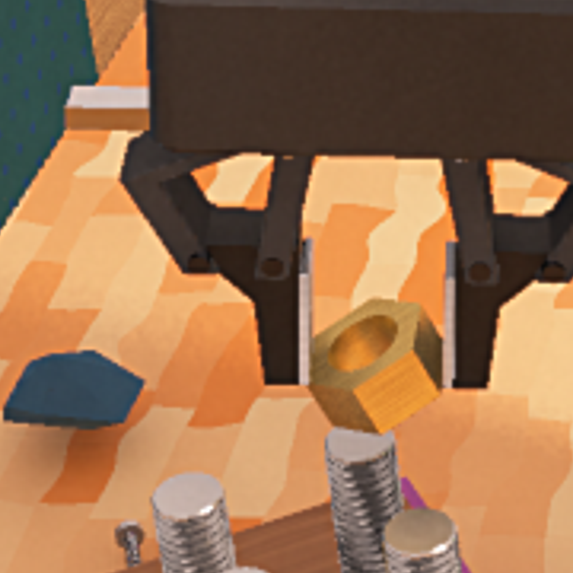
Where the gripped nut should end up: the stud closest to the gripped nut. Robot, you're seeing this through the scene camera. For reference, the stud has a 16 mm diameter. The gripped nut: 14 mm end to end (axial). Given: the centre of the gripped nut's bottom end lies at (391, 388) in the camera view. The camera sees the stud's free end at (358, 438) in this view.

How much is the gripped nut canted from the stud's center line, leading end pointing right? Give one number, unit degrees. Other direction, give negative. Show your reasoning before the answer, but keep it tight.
Leading end at (391, 388)
10 mm back along its center line: (370, 354)
If it were straight, that would be at (386, 349)
The difference has a component of 17.0 px left
At about 4.74 px/mm, that's 17.0 / 4.74 = 3.6 mm
Its top leans asin(3.6 / 10) = 21° that way, so its leading end points right
Answer: 21
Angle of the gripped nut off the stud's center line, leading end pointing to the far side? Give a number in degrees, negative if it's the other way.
1
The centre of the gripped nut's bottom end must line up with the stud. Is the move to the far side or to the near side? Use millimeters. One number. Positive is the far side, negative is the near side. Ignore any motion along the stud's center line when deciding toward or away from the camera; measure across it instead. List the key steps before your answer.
Leading end at (391, 388), stud at (358, 438)
Gap along the axis ≈ 15.5 mm
Pushed straight on, it lands at (398, 446)
Its miss has a component of 13.8 px to the near side
Scale that way ≈ 2.81 px/mm
Offset = 13.8 / 2.81 = 4.9 mm
Answer: 4.9
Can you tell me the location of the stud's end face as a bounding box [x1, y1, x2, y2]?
[325, 418, 392, 458]
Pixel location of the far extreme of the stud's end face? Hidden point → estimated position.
(356, 418)
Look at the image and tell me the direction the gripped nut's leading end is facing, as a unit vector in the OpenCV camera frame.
[0.43, 0.77, 0.46]
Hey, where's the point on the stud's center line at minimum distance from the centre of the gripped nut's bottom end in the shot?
(351, 380)
